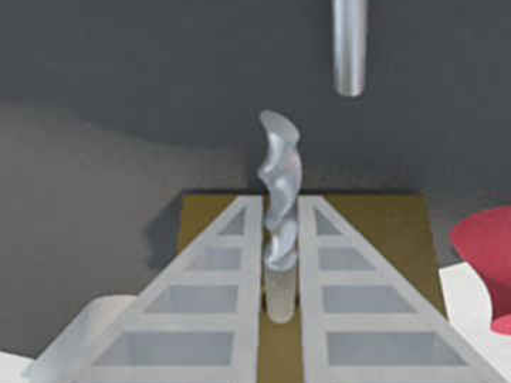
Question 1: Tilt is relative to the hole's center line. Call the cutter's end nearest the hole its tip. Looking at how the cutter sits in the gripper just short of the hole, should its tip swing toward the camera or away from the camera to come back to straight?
Its tip should swing 2° toward the camera.

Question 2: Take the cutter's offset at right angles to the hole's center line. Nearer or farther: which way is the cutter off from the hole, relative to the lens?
Nearer
